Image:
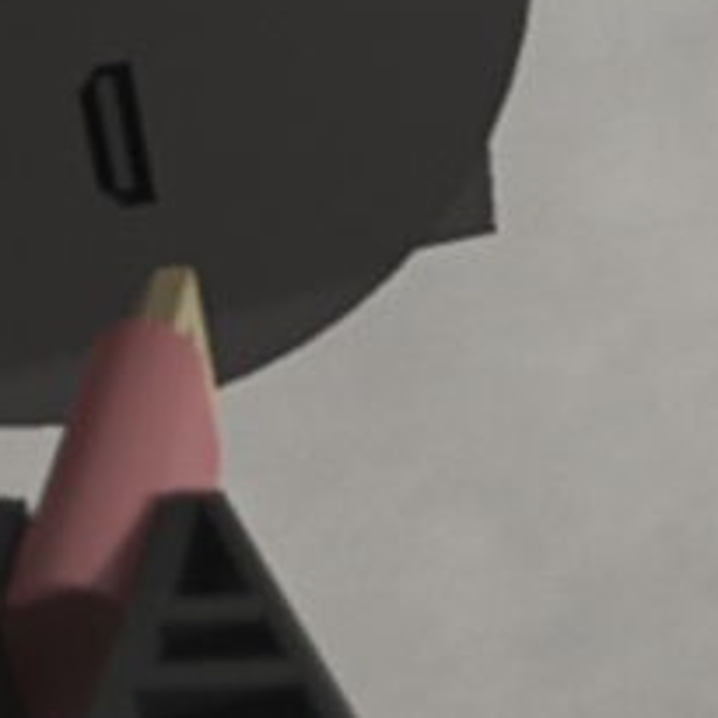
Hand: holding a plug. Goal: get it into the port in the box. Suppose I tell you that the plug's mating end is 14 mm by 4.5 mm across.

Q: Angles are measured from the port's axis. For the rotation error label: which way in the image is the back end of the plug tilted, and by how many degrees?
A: Left, 20°
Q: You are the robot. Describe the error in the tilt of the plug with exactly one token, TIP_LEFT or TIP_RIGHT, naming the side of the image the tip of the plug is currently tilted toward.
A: TIP_RIGHT
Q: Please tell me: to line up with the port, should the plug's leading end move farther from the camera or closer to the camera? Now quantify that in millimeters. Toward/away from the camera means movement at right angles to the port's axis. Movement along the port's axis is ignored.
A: 6.2 mm closer
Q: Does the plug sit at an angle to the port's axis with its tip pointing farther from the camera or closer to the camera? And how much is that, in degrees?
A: 2 deg closer
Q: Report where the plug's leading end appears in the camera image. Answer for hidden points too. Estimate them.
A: (177, 338)
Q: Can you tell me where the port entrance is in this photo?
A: (116, 138)
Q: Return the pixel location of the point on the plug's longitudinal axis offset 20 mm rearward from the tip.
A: (131, 501)
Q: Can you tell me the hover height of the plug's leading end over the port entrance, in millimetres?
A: 27.5
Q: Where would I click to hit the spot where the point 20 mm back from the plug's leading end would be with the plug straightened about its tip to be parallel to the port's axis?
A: (225, 471)
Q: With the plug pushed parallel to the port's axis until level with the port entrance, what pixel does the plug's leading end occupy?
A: (128, 198)
